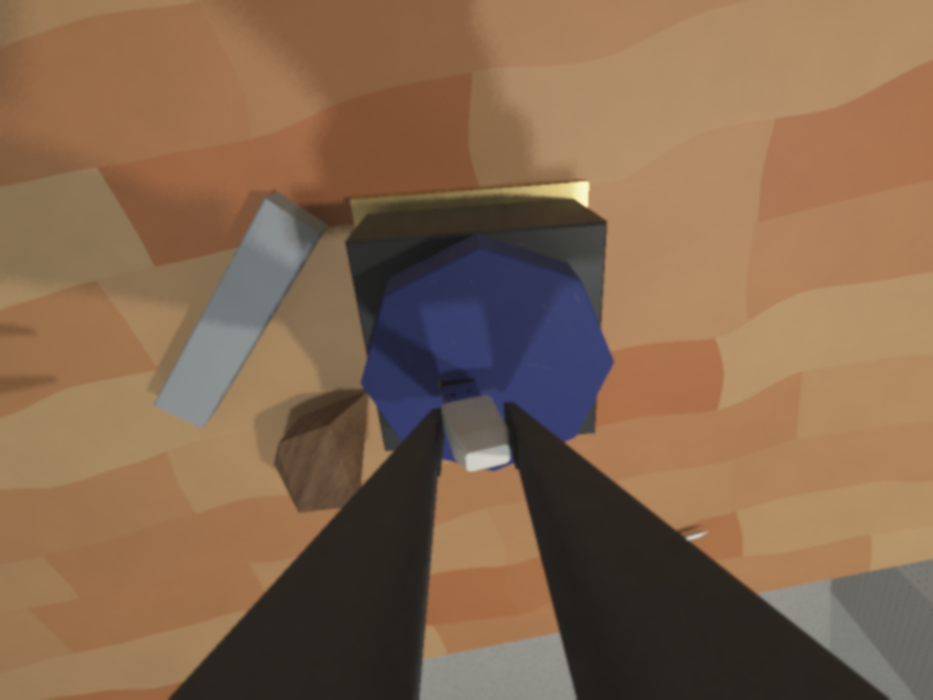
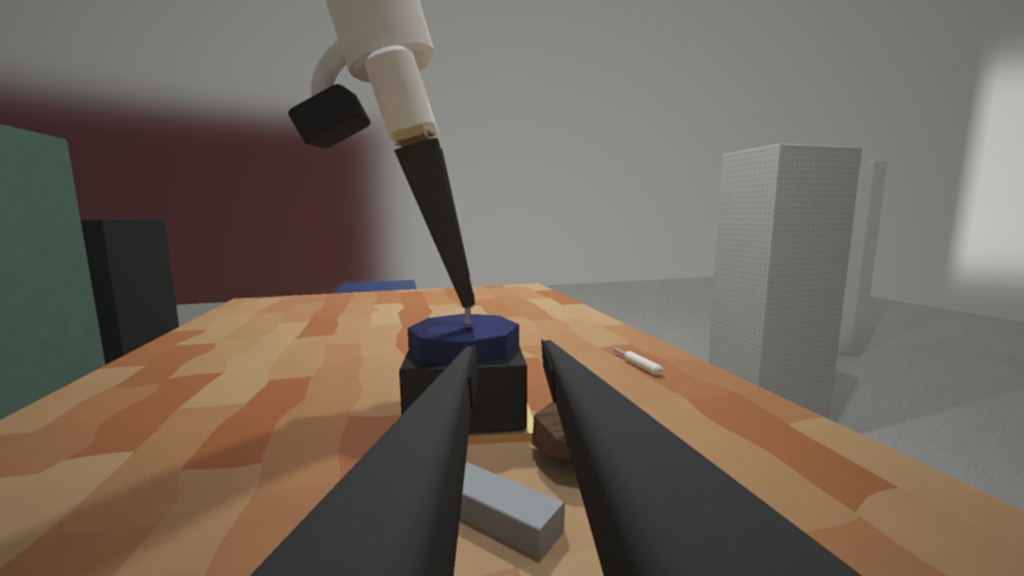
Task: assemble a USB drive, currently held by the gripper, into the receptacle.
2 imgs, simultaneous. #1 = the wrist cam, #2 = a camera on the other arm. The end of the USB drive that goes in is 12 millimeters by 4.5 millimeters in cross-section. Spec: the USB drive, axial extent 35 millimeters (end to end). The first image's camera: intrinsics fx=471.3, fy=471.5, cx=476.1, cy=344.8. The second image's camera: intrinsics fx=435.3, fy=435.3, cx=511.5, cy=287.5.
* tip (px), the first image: (457, 389)
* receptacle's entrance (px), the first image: (457, 385)
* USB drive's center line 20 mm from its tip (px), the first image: (473, 425)
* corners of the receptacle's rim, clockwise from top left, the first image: (438, 381), (474, 378), (475, 390), (440, 393)
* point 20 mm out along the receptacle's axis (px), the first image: (458, 420)
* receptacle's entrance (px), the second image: (468, 328)
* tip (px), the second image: (467, 324)
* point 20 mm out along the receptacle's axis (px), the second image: (468, 302)
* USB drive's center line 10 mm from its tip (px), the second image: (467, 310)
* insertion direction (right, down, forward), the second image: [0.01, 0.99, 0.17]
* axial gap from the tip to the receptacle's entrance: 3.8 mm
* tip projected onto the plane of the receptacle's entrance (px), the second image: (467, 328)
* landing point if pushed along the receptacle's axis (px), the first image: (457, 383)
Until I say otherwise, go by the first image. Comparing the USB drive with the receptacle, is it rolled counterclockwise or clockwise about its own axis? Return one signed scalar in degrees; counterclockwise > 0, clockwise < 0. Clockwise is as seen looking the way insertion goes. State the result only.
0
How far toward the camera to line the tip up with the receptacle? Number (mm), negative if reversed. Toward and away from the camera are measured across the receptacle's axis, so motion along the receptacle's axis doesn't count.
-0.8
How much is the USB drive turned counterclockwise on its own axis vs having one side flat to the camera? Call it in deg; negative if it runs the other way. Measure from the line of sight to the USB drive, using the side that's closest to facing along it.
-15
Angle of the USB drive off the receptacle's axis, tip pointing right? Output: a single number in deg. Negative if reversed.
-13
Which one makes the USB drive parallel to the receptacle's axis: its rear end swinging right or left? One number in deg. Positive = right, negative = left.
-13
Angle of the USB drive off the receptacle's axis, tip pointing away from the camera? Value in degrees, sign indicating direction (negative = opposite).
-1
